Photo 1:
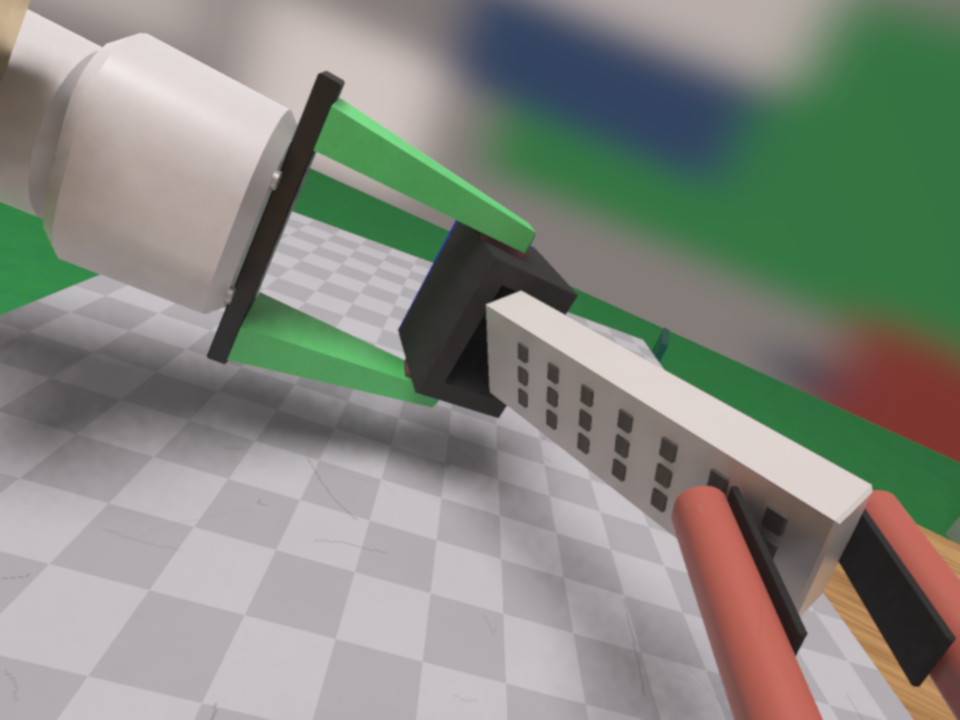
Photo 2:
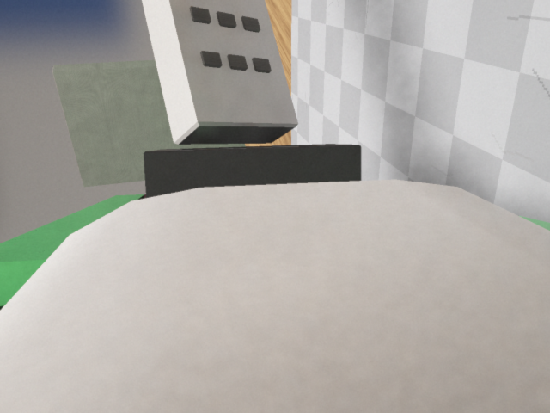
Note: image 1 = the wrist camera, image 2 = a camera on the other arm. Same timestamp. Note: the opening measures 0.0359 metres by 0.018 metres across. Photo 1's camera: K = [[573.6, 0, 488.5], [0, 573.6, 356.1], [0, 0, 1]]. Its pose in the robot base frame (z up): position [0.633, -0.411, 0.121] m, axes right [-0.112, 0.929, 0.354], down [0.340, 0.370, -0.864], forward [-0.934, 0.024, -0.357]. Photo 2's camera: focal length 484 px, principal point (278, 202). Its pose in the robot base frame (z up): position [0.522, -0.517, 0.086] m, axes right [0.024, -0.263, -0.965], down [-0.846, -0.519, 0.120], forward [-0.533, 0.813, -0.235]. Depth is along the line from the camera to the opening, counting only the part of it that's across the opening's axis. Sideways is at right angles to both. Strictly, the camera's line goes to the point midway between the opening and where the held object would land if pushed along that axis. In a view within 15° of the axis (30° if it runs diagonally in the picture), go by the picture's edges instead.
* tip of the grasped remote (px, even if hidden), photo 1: (503, 342)
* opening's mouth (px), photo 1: (496, 344)
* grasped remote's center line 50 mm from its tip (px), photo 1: (631, 427)
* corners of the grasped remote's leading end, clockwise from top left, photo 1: (486, 305), (517, 292), (518, 374), (490, 388)
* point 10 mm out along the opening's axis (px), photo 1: (506, 362)
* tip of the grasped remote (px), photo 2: (239, 135)
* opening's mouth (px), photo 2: (250, 147)
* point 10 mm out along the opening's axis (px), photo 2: (249, 107)
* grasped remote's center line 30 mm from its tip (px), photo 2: (213, 30)
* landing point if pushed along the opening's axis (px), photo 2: (239, 147)
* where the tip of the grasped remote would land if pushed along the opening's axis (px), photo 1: (500, 337)
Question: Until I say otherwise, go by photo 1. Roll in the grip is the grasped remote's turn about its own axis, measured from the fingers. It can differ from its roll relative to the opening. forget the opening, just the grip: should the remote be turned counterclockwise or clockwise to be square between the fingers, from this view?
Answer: clockwise
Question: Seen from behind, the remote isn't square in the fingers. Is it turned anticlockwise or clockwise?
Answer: anticlockwise
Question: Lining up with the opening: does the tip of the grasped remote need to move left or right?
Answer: left
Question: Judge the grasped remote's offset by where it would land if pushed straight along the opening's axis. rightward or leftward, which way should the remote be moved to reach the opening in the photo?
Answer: leftward
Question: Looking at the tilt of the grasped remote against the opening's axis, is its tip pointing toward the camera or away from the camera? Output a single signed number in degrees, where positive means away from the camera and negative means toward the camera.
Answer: -10
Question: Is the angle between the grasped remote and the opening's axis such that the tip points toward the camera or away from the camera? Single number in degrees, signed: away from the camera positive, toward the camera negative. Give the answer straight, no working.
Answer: -10
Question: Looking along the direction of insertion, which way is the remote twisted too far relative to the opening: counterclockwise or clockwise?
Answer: counterclockwise
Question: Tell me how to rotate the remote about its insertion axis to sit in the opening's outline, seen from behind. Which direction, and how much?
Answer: Clockwise, 33 degrees
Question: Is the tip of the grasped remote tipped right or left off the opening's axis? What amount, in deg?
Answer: left, 19°
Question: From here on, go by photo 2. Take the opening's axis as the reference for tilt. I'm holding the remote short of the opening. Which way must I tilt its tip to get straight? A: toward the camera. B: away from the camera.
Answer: B
